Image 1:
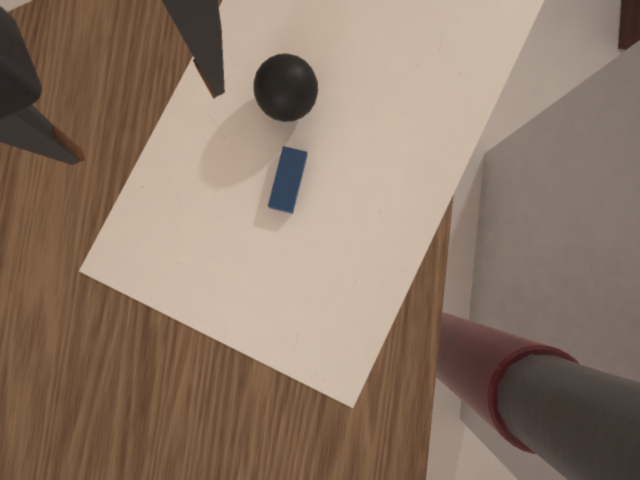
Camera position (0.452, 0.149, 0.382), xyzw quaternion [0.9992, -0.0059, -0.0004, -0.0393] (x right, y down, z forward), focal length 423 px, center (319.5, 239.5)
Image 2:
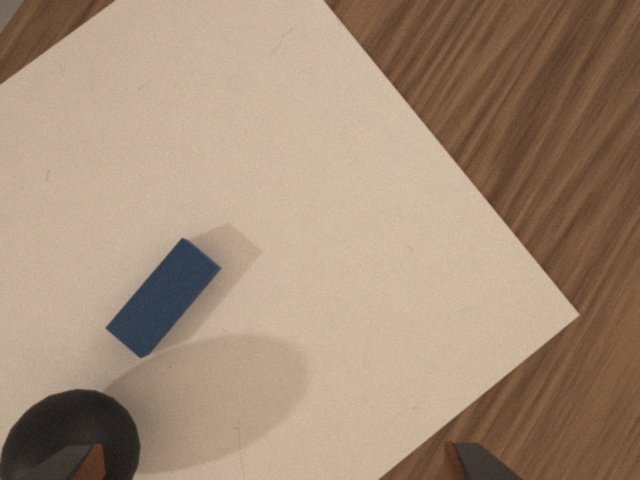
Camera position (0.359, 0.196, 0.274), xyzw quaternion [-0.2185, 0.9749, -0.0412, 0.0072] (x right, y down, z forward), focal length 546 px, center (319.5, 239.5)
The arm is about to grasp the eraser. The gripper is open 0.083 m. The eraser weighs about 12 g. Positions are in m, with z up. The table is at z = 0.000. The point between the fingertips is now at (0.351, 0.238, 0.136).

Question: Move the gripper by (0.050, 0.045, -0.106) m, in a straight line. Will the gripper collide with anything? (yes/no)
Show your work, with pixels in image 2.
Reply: Path of the gripper's tip: (274, 456) to (144, 426)
Height above the table: 0.136 m to 0.031 m
After 0.098 m, a finger hits the ball at (53, 440).
Answer: yes

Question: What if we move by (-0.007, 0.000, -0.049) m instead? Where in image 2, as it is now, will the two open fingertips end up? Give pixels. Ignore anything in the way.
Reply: (180, 421) and (429, 419)
